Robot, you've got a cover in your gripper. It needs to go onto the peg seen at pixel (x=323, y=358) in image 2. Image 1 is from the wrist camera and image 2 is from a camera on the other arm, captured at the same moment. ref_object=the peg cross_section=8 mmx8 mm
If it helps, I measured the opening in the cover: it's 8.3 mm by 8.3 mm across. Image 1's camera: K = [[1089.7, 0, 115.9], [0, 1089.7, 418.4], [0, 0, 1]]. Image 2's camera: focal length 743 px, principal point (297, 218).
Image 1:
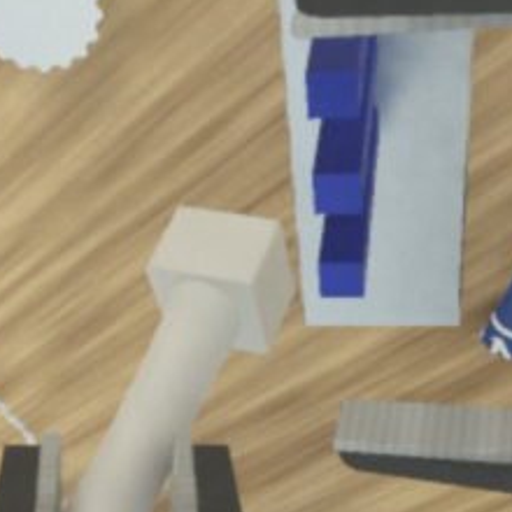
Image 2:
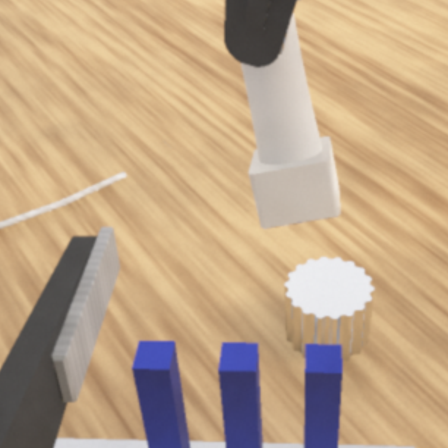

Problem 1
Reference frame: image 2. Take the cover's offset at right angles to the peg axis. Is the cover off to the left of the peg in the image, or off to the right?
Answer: It's off to the left.

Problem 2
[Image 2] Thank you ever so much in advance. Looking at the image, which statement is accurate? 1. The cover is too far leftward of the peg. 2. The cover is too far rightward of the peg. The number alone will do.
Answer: 1

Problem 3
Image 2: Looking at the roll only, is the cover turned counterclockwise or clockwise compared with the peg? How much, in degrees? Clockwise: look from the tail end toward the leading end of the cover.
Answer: counterclockwise, 1 degree

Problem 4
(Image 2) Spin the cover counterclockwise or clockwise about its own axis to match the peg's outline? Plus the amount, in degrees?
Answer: clockwise, 1 degree

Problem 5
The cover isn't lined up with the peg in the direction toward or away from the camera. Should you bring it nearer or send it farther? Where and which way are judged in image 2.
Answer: Nearer

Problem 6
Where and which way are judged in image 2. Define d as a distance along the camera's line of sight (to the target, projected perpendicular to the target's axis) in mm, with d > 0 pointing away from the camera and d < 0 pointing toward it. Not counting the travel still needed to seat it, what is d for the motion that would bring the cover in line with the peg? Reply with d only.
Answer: -11

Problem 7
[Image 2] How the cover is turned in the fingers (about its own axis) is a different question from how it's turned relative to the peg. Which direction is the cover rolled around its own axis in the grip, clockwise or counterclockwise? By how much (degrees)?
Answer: counterclockwise, 17 degrees

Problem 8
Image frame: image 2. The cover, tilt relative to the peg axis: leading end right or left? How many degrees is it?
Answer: right, 12 degrees

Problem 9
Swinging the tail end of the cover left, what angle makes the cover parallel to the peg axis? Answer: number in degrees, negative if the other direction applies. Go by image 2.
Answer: -12

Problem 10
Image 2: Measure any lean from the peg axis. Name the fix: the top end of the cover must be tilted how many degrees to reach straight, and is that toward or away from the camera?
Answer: 15 degrees toward the camera

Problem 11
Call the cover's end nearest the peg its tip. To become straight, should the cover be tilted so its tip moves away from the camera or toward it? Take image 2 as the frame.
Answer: It should be tilted so its tip moves away from the camera.
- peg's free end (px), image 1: (332, 95)
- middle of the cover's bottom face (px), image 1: (237, 249)
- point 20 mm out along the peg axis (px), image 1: (320, 167)
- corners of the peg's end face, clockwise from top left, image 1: (304, 73), (357, 70), (358, 117), (307, 119)
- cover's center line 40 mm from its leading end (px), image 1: (122, 484)
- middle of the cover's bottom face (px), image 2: (301, 208)
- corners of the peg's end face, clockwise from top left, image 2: (305, 343), (341, 344), (342, 373), (304, 372)
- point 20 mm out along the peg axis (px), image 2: (326, 290)
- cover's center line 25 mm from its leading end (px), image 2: (276, 86)
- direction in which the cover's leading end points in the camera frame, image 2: [0.19, 0.90, 0.38]
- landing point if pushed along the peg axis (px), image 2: (300, 320)
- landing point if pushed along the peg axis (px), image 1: (264, 128)
